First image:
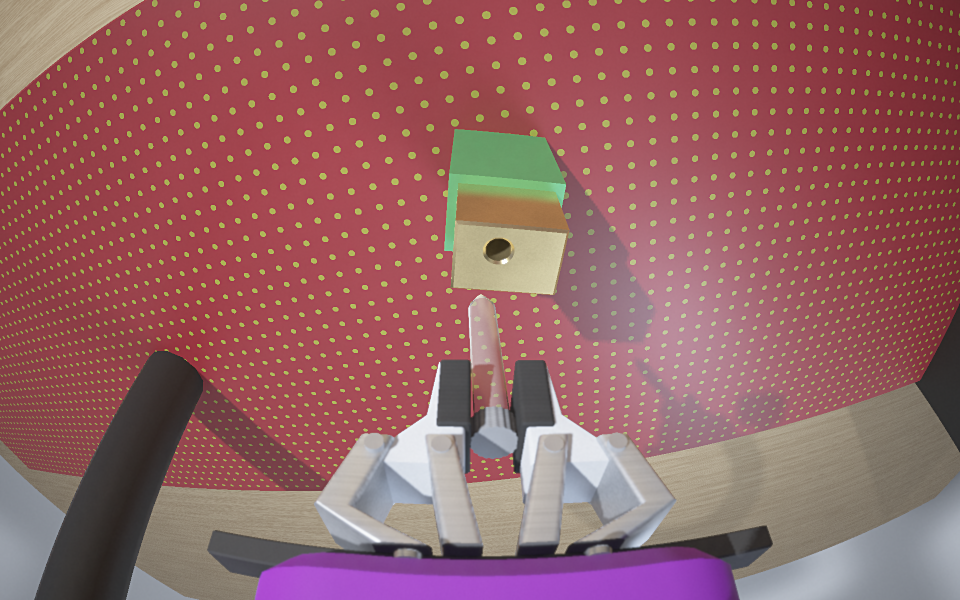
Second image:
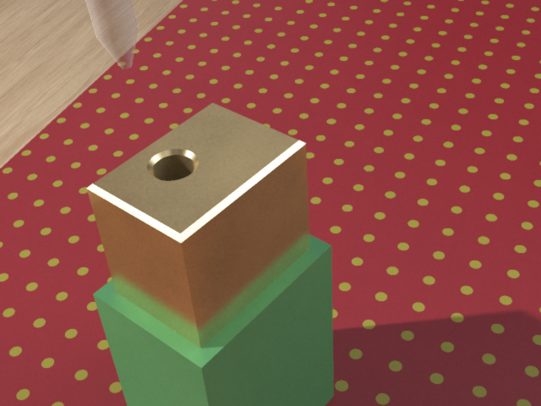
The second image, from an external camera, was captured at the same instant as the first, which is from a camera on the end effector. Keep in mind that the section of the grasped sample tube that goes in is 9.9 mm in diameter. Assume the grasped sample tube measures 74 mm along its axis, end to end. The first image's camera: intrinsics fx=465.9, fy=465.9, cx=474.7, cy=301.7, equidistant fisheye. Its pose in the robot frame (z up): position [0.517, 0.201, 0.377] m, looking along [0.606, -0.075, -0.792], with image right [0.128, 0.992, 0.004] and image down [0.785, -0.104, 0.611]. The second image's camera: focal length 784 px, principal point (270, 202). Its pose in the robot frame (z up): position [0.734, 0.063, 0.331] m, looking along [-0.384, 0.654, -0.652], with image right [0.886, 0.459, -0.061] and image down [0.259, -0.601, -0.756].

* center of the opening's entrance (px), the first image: (498, 251)
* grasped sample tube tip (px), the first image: (480, 297)
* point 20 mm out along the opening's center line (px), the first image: (500, 276)
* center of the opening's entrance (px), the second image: (172, 164)
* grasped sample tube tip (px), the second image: (126, 66)
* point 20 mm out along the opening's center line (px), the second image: (161, 103)
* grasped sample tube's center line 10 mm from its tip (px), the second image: (116, 27)
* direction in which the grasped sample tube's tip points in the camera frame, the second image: [0.14, 0.81, 0.57]
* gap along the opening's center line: 0.035 m
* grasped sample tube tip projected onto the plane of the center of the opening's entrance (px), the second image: (150, 180)
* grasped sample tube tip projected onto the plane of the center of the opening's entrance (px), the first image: (479, 249)

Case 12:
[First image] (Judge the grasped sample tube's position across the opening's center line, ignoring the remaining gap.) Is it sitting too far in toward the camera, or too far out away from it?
Too far in toward the camera

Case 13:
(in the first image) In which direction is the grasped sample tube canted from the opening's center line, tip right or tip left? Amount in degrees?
left, 2 deg

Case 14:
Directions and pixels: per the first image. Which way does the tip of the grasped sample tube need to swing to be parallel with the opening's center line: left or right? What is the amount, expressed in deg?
right, 2 deg

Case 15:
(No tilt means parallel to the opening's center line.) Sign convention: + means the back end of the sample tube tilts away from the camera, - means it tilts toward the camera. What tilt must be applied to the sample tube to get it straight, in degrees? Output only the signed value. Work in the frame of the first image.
+7

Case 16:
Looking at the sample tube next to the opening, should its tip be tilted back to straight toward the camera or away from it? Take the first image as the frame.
Its tip should be tilted back toward the camera.
